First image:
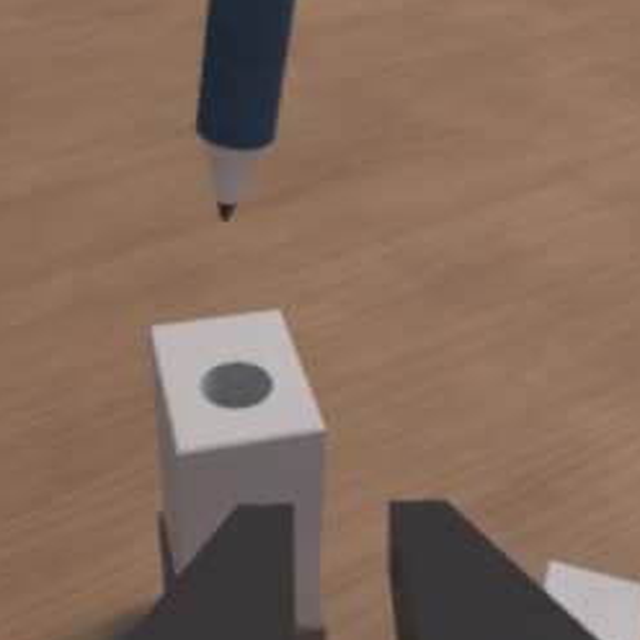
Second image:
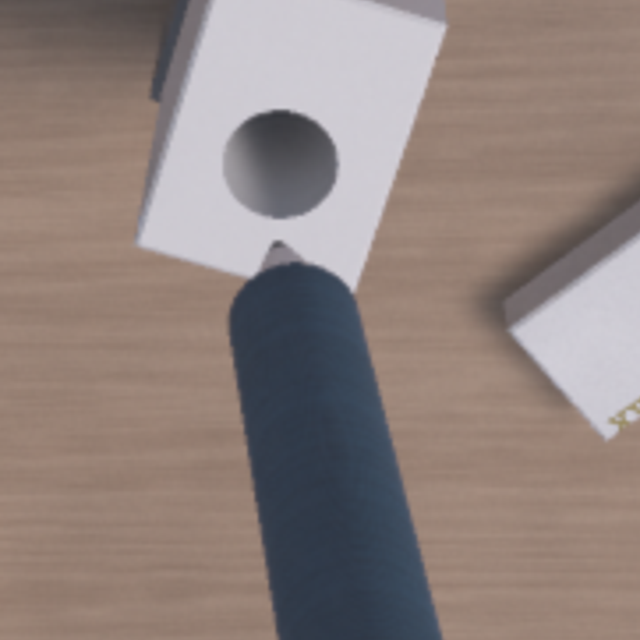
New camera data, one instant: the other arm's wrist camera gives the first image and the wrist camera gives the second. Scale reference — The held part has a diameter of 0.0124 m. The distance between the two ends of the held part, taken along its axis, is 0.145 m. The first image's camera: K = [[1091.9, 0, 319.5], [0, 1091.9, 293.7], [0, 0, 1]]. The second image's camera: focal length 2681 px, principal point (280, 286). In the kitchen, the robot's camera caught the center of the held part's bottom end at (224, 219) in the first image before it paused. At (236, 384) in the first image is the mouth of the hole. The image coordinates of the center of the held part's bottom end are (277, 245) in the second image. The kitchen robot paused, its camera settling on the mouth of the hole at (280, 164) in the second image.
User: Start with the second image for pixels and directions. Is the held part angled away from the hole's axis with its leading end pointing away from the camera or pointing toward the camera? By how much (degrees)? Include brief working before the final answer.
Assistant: If it were straight, the held part would be seen about 23° from end-on
It's seen about 27° from end-on
Its tail end leans 27 - 23 = 4° away from the camera, so its leading end points toward the camera
Answer: toward, 4°
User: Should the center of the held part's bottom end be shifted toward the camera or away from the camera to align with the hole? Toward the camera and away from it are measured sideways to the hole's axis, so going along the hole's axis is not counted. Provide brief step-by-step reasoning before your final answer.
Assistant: The second image: leading end at (277, 245), hole at (280, 164)
The first image: leading end at (224, 219), hole at (236, 384)
Let g be the gap along the axis, d the offset away from the second image's camera, and s the offset to the right in the second image
s ≈ 0.2 mm
In the second image it looks 8.0 mm out along the axis: 0.36 g + 0.93 d = 8.0
In the first image it looks 26.9 mm out along the axis: 0.76 g - 0.59 d + 0.26 s = 26.9
Solving: g = 32.3 mm, d = -3.9 mm
Answer: away
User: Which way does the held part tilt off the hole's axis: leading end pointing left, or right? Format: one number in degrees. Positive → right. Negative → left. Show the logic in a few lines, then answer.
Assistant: Leading end at (277, 245)
50 mm back along its center line: (333, 512)
If it were straight, that would be at (263, 481)
The difference has a component of 71.2 px right
At about 12.13 px/mm, that's 71.2 / 12.13 = 5.9 mm
Its tail end leans asin(5.9 / 50) = 7° that way, so its leading end points left
Answer: -7
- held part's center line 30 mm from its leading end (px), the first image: (246, 47)
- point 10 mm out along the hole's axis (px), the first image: (235, 340)
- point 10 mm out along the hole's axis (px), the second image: (278, 198)
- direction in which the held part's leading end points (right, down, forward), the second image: [-0.09, -0.46, 0.89]
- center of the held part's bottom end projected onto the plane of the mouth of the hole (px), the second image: (284, 132)
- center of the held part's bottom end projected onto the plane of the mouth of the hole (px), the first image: (228, 372)
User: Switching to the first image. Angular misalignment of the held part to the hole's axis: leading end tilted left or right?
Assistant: left
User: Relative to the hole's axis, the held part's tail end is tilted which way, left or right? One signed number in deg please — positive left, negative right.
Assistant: -7
